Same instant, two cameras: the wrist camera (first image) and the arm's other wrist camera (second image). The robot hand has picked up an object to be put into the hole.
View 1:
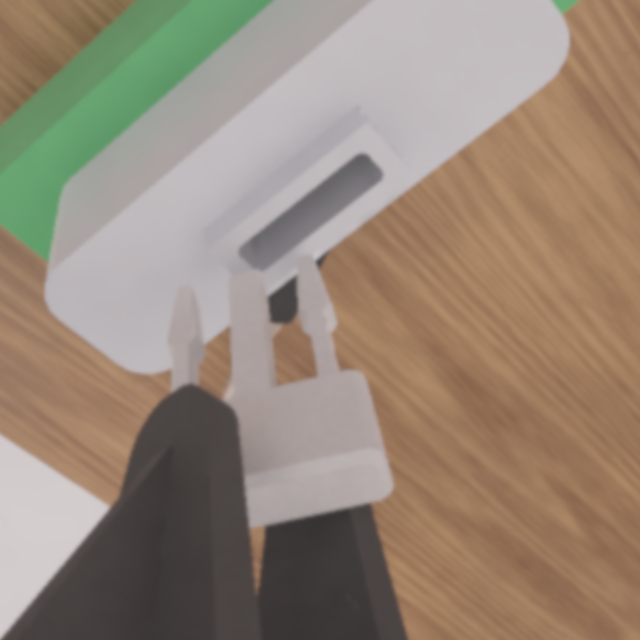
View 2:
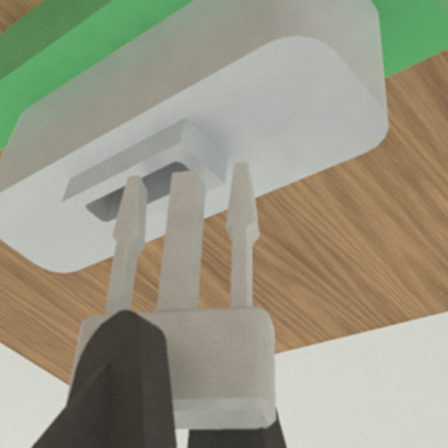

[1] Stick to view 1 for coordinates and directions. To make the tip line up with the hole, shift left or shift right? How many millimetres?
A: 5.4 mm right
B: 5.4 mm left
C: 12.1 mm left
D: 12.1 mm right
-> D
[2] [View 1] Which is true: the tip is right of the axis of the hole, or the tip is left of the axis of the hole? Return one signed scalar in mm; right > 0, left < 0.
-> -12.1
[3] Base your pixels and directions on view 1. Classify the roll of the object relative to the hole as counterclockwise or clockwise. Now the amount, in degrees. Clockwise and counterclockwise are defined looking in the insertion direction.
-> 25° clockwise
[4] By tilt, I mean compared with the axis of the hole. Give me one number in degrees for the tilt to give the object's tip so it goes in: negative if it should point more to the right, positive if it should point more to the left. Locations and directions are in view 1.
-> +4°
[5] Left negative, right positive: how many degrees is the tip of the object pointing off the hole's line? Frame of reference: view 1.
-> 4°
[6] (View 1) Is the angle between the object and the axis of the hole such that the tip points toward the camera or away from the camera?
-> away
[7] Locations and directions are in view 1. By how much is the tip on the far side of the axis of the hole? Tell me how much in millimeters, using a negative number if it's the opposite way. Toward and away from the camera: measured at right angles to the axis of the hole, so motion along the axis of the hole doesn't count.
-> 7.2
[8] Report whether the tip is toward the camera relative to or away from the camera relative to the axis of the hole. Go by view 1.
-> away
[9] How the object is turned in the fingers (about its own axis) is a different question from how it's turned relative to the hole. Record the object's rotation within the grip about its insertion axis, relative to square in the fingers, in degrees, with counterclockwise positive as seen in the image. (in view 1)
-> -32°
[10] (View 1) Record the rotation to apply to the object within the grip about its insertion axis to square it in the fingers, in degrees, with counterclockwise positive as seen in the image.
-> +32°
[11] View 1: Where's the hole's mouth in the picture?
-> (309, 214)
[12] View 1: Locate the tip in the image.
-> (247, 283)
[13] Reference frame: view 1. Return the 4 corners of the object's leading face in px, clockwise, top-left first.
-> (175, 287), (311, 253), (319, 278), (185, 312)
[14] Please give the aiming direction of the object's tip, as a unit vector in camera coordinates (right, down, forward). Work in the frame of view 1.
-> [-0.02, -0.45, 0.89]
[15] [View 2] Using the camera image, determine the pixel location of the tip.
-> (189, 178)
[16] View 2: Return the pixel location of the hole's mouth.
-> (139, 193)
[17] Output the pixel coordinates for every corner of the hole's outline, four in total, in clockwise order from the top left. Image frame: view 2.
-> (82, 206), (178, 159), (201, 180), (104, 223)
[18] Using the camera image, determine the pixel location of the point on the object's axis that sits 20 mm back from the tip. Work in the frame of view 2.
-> (180, 276)
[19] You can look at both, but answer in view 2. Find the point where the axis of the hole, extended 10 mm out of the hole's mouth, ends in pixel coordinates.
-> (128, 235)
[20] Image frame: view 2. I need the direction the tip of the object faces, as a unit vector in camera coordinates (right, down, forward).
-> [0.11, -0.71, 0.70]
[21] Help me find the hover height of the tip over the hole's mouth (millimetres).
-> 3.3
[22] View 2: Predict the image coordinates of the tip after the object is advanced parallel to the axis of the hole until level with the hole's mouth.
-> (191, 164)
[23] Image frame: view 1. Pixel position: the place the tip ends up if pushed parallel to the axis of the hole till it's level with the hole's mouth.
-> (245, 270)
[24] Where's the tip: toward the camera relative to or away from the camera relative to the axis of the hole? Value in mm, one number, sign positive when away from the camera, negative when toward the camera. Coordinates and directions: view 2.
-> -11.3
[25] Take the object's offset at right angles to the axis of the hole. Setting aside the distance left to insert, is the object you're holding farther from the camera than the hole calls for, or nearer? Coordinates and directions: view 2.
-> Nearer
